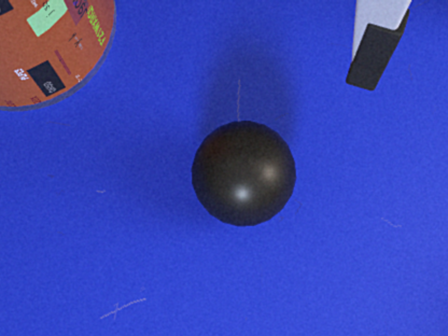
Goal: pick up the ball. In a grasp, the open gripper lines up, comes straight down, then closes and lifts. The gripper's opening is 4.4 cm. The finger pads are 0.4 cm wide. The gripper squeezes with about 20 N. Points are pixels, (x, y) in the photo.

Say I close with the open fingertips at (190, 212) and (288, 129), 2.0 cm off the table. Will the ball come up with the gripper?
Yes
